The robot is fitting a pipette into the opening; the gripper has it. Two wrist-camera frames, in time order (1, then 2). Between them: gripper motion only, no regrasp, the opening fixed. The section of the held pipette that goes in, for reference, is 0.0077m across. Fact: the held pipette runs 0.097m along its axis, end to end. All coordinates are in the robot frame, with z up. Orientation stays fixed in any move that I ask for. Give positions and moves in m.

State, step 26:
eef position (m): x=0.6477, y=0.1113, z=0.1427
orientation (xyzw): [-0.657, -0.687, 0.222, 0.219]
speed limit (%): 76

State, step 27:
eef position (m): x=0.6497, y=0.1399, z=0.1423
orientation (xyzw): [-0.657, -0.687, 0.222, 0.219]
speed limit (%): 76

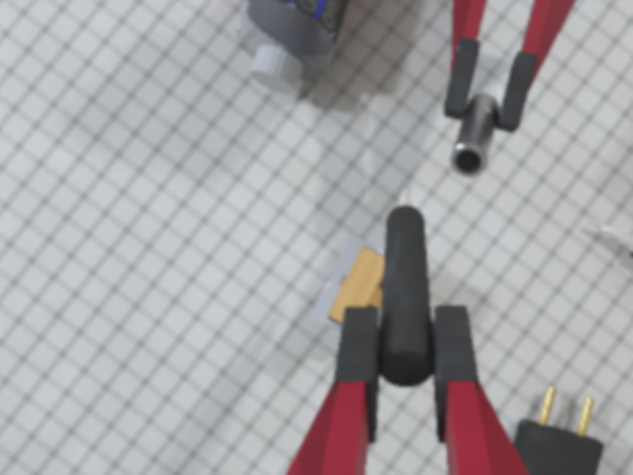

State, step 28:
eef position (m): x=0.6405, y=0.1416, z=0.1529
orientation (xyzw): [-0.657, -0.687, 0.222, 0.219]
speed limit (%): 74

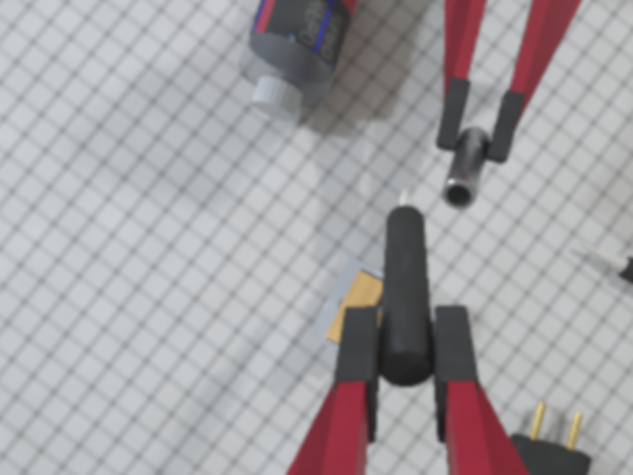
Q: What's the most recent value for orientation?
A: [-0.657, -0.687, 0.222, 0.219]

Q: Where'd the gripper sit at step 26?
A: x=0.6477, y=0.1113, z=0.1427
